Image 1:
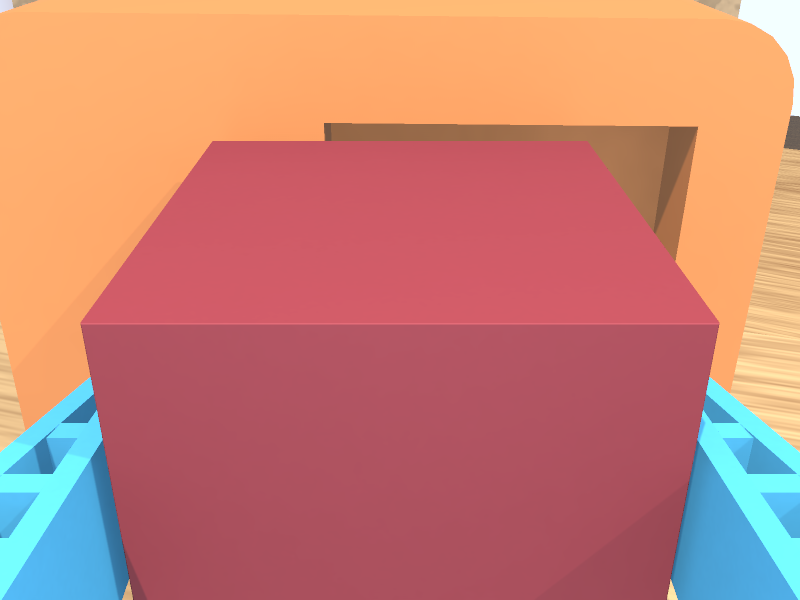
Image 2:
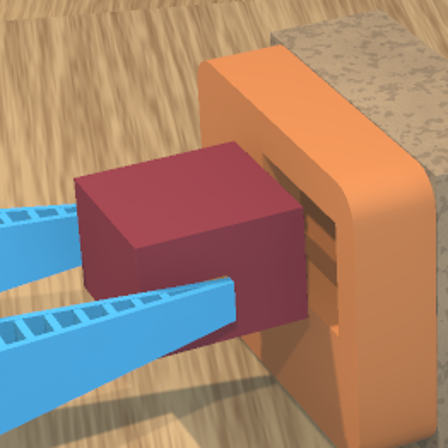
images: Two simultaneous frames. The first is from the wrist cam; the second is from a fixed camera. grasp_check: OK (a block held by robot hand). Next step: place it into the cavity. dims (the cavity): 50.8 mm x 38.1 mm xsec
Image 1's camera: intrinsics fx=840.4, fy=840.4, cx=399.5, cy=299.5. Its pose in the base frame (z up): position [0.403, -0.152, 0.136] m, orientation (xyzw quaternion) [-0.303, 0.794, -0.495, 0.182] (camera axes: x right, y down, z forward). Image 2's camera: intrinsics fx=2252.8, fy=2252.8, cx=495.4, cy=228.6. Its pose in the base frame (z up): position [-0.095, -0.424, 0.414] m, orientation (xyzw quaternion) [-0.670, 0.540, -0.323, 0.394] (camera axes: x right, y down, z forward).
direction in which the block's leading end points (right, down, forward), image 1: [0.00, -0.44, 0.90]
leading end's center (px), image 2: (271, 228)
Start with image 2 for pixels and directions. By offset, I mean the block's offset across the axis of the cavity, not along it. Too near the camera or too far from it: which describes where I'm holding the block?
Too far from it.
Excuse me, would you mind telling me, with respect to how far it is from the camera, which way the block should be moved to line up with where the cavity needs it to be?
Nearer the camera
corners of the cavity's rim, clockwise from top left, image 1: (323, 122), (698, 126), (657, 368), (331, 365)
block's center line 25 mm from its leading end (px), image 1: (400, 356)
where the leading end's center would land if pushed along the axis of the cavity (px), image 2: (279, 225)
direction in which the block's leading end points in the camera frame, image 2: [0.87, -0.23, 0.43]
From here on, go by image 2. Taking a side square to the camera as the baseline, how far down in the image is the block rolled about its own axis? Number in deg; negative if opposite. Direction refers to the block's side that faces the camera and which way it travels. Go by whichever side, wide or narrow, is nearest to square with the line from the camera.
30.1
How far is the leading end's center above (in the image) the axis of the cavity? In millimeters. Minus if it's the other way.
7
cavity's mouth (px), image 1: (502, 254)
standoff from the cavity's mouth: 3 mm
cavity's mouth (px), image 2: (300, 243)
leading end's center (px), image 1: (400, 268)
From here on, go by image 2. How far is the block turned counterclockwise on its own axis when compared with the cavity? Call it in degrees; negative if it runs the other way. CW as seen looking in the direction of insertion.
0.5
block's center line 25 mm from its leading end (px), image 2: (194, 247)
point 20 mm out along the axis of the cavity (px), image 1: (519, 317)
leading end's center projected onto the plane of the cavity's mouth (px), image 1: (400, 260)
